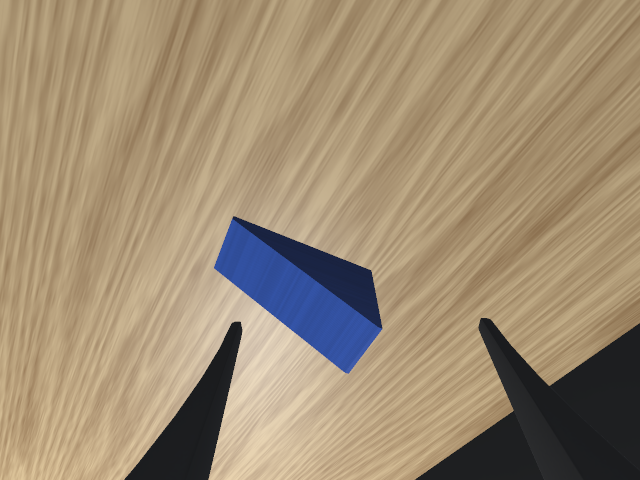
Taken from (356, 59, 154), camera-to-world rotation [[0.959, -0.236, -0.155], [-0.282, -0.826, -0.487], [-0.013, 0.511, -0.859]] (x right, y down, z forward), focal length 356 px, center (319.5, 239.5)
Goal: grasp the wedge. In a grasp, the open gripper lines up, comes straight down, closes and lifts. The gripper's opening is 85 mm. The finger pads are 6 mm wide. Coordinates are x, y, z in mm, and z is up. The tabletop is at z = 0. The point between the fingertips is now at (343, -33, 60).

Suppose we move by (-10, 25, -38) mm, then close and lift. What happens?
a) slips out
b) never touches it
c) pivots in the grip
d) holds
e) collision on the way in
b

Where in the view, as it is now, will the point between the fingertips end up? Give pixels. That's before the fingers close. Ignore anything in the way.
(316, 223)

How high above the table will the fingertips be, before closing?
22 mm

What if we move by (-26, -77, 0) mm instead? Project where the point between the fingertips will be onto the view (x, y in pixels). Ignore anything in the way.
(342, 450)

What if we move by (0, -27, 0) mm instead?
(374, 372)
